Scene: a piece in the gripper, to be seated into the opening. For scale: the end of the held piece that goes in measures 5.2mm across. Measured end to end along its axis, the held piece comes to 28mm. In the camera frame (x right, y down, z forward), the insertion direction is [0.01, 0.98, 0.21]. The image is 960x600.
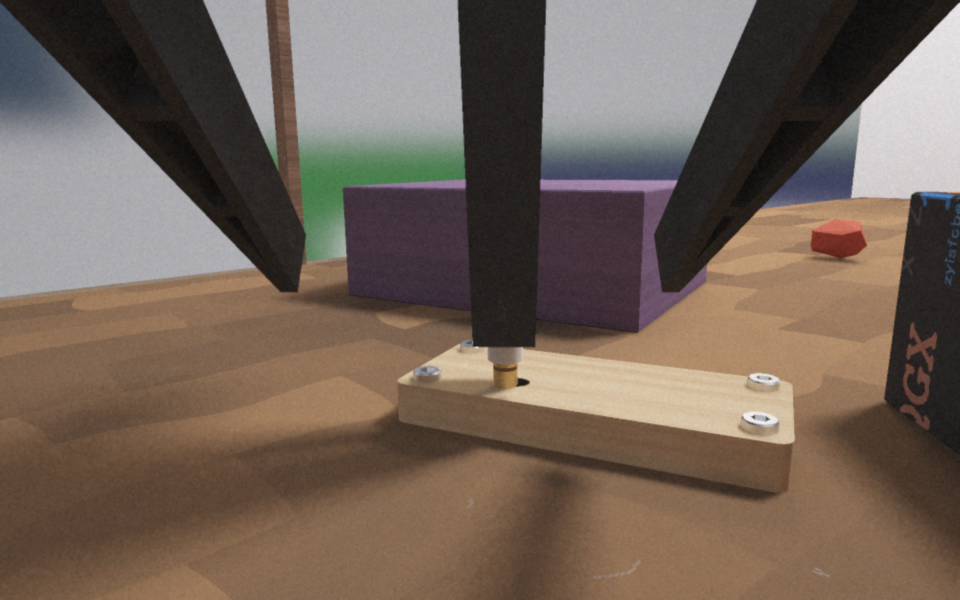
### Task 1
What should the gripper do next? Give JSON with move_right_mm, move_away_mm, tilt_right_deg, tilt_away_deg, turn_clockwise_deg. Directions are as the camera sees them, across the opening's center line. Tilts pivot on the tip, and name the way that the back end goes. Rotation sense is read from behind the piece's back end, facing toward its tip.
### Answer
{"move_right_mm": 2.5, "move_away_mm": 2.1, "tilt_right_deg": 0, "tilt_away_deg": 0, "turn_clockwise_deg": 0}
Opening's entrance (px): [516, 382]
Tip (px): [505, 384]
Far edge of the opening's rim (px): [516, 377]
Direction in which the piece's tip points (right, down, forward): [0.01, 0.98, 0.21]
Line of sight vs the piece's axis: 70.0°
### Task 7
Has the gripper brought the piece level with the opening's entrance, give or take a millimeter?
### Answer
Yes
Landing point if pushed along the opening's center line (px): [505, 385]
